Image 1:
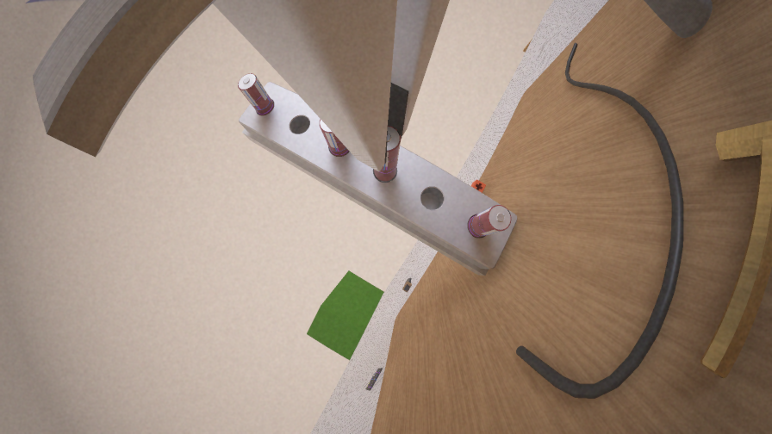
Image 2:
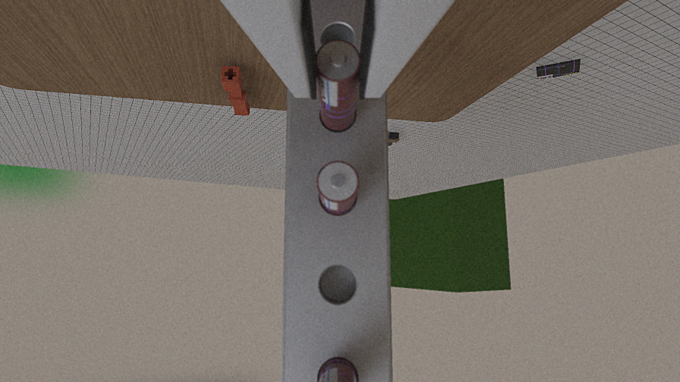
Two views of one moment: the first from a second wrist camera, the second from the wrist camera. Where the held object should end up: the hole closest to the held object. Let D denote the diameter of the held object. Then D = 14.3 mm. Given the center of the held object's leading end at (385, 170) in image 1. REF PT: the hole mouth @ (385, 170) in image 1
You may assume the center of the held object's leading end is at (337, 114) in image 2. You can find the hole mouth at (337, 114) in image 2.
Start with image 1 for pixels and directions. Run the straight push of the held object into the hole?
Yes. It's lined up and straight, so slide it straight in.
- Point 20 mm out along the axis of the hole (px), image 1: (385, 160)
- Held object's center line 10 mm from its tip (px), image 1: (385, 165)
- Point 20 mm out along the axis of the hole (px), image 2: (337, 97)
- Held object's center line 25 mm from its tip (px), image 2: (337, 91)
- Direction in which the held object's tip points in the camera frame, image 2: [0.00, 0.17, 0.99]
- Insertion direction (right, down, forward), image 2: [0.00, 0.17, 0.99]
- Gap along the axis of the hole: 0.2 mm
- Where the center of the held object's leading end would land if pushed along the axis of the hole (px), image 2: (337, 114)
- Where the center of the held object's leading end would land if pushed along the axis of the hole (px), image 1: (385, 170)
